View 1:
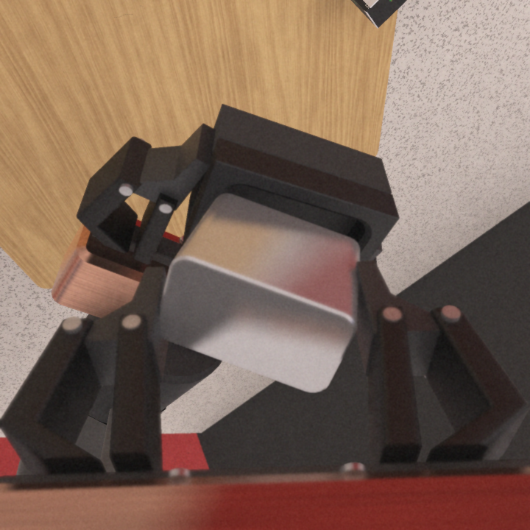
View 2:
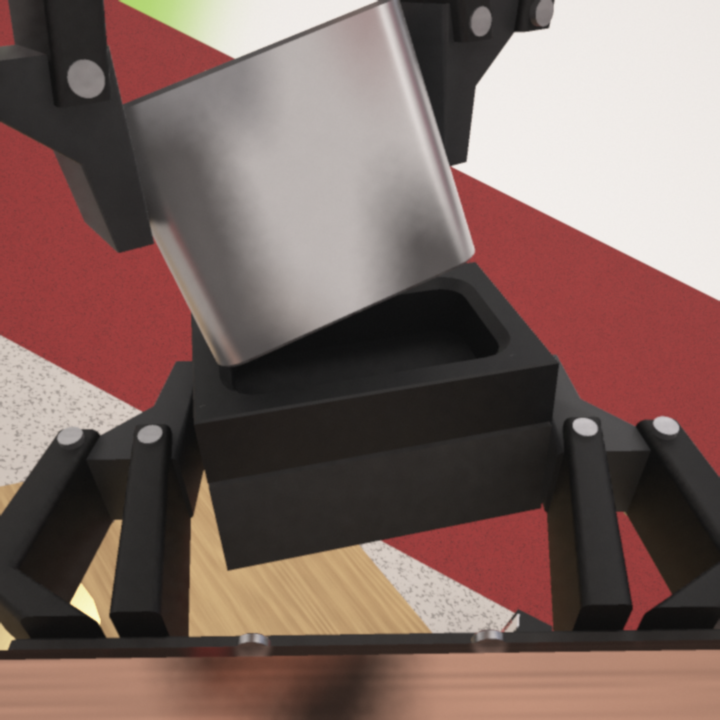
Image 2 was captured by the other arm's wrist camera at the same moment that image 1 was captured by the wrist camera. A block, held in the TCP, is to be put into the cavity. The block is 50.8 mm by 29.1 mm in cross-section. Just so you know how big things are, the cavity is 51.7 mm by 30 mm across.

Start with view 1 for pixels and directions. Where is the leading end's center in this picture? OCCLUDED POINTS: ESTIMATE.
x=277, y=251
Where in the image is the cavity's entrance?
x=286, y=238
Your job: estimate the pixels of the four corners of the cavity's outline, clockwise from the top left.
x=230, y=184, x=372, y=227, x=333, y=283, x=203, y=249
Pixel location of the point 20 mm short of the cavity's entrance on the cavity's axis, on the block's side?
x=288, y=279
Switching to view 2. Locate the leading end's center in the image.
x=336, y=293
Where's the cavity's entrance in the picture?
x=357, y=328
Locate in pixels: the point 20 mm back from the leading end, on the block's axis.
x=297, y=195
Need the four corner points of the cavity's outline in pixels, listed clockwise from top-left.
x=223, y=312, x=457, y=278, x=508, y=347, x=232, y=392
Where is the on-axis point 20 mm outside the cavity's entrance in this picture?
x=352, y=235
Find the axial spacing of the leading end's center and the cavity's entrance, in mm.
8.4 mm
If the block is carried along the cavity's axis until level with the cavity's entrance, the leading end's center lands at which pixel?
x=339, y=330
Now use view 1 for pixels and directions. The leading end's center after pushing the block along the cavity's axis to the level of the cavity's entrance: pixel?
x=277, y=235
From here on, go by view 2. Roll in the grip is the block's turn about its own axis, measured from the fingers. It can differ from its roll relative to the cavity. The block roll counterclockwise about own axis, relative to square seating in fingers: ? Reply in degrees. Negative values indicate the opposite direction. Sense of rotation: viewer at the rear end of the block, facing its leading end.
-19
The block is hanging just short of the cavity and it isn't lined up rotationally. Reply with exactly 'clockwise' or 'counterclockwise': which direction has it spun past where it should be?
counterclockwise
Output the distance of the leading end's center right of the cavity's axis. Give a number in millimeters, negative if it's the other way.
-3.6
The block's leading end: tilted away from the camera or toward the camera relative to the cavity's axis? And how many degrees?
Toward, 8°
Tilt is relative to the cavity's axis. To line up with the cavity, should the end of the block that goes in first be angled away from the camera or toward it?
away
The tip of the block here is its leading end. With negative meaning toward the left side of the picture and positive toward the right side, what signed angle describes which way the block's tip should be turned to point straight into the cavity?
-17°
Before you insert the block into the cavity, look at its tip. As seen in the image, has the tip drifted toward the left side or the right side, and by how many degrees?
The right side, 17 degrees
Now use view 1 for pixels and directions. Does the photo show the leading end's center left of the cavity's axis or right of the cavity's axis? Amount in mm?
Left, 3.2 mm
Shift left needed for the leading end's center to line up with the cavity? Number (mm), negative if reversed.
-3.2
